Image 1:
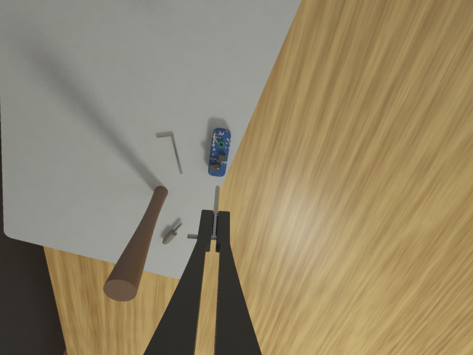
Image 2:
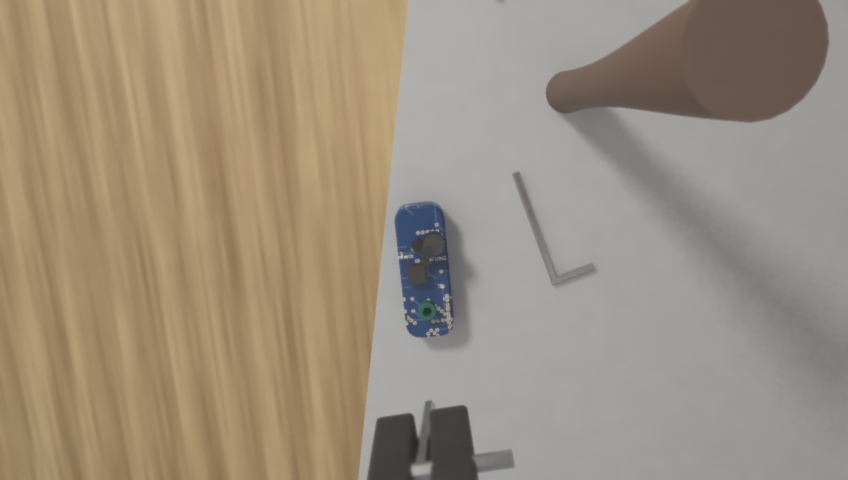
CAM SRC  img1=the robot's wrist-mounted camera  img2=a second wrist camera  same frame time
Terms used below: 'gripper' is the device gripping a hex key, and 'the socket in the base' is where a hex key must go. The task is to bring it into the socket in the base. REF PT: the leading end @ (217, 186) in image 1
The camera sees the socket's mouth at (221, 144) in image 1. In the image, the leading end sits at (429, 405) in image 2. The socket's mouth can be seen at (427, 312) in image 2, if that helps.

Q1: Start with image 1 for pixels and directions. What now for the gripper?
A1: Swing the hex key's rear end 12 degrees toward the viewer, pivoting on its leading end. Turn it 3 degrees clockwise, as seen from its rear end. Then slide it straight in.

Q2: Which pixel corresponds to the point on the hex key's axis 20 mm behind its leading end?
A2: (216, 207)

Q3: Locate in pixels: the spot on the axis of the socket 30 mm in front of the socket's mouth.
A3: (220, 157)

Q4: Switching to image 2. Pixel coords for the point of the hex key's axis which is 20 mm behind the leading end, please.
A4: (426, 429)

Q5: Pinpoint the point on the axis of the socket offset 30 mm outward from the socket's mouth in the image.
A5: (427, 339)

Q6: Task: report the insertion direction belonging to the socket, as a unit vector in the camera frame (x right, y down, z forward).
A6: [0.00, -0.18, 0.98]

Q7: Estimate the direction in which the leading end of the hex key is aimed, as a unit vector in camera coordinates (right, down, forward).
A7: [0.04, 0.02, 1.00]

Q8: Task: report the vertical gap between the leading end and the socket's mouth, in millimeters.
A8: 78.9

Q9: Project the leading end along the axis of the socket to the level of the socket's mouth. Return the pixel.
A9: (427, 311)

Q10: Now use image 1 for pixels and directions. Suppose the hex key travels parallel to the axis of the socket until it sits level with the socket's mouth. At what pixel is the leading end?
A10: (221, 145)

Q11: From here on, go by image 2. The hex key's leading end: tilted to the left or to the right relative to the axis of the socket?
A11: Right

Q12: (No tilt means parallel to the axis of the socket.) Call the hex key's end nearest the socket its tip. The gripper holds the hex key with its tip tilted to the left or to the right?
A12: The tip is tilted to the right.
